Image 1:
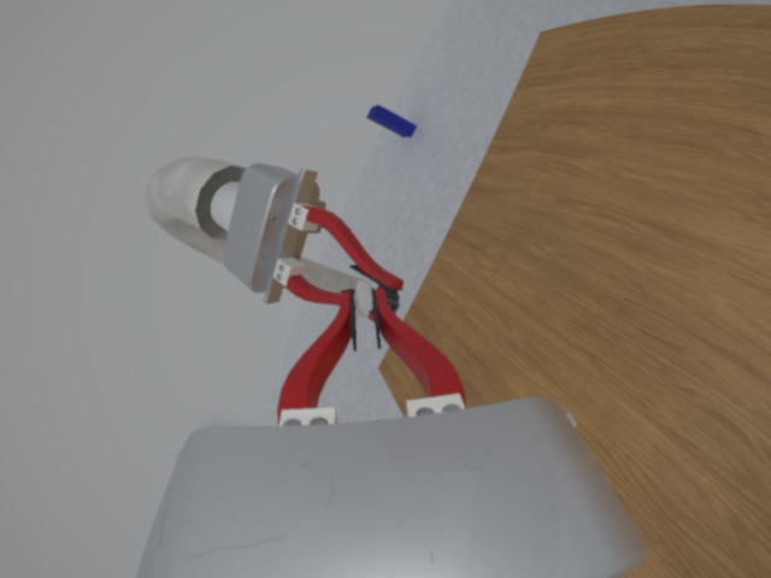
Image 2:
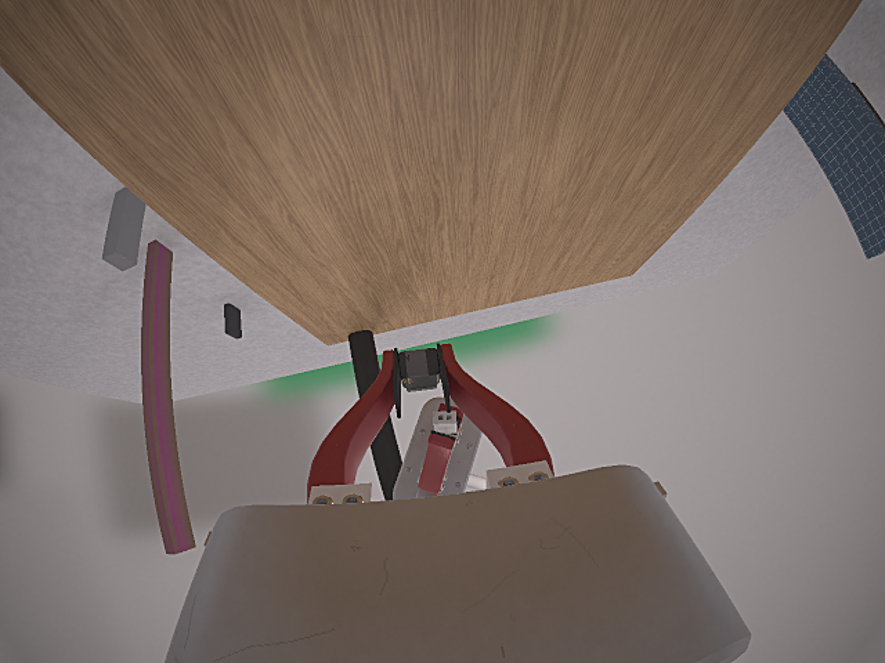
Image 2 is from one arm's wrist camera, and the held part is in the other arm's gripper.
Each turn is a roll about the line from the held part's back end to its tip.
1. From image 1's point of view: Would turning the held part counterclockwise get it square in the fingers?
yes

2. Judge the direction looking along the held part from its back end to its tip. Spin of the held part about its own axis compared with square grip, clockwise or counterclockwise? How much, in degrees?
19° clockwise
